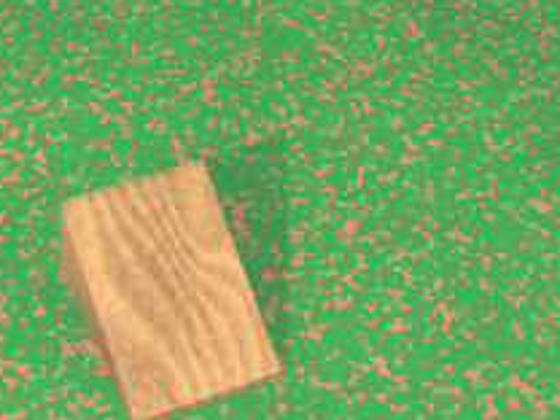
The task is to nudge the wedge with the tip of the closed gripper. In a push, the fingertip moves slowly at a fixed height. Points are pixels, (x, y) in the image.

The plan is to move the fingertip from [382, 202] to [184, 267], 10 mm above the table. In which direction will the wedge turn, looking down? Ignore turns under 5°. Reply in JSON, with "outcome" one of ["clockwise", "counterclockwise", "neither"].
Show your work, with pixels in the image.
In the image, it goes mostly left.
The center of mass is at [157, 279].
The push's line passes through the center of mass.
Pushing left, through the center of mass, slides it with almost no turn.
Answer: {"outcome": "neither"}
